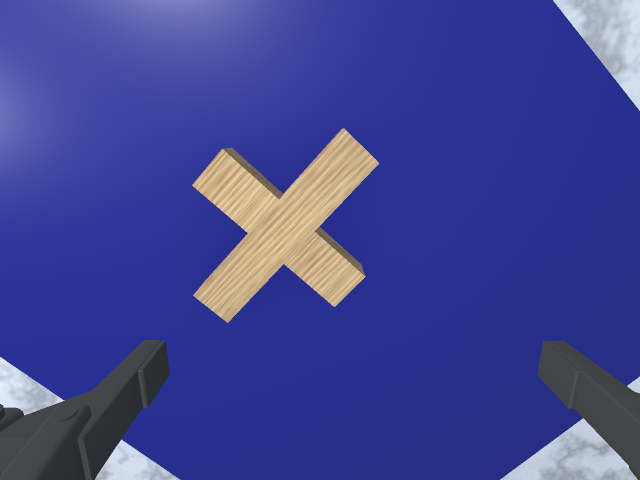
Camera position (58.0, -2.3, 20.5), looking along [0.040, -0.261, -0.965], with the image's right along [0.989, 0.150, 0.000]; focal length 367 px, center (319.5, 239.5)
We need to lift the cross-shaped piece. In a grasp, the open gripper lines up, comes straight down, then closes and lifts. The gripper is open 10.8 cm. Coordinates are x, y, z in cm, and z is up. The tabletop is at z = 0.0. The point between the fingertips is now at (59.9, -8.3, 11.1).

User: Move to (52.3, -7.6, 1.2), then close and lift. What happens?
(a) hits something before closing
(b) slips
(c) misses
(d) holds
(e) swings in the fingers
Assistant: a

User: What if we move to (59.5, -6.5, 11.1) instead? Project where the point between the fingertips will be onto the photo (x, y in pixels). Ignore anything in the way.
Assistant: (349, 299)

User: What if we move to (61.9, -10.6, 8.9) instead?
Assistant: (390, 387)
